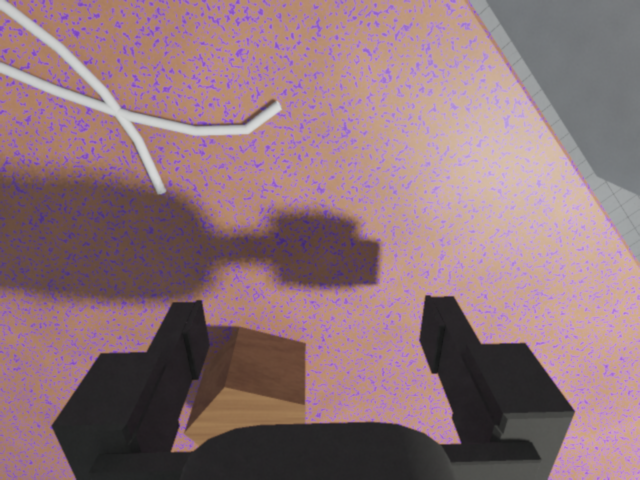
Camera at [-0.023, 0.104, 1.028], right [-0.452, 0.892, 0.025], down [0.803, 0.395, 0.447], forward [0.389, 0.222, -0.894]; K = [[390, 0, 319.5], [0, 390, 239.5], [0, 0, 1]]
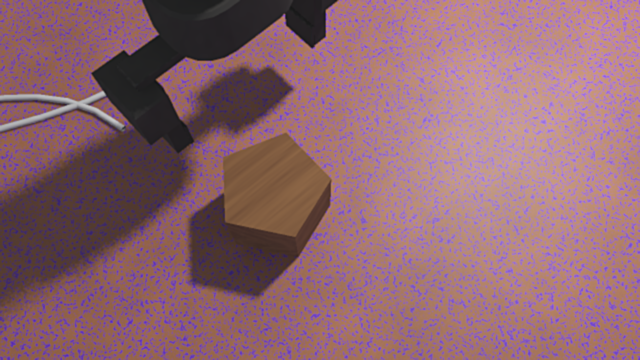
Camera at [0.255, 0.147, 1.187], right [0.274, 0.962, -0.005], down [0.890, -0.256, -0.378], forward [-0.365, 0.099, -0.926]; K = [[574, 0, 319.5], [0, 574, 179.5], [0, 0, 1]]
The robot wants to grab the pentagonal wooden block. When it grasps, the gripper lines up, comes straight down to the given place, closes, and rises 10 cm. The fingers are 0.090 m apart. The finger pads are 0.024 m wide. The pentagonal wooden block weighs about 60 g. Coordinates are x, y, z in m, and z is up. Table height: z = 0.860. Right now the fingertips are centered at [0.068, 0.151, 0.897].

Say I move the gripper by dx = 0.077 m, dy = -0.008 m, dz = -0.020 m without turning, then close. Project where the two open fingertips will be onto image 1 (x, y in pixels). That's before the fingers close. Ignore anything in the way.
[152, 396] and [320, 392]

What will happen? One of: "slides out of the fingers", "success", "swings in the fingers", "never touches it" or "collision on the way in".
success

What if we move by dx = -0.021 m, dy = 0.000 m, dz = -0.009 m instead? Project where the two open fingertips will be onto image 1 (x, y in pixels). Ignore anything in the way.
[228, 272] and [443, 268]

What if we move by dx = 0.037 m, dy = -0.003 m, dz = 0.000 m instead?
[171, 379] and [370, 374]
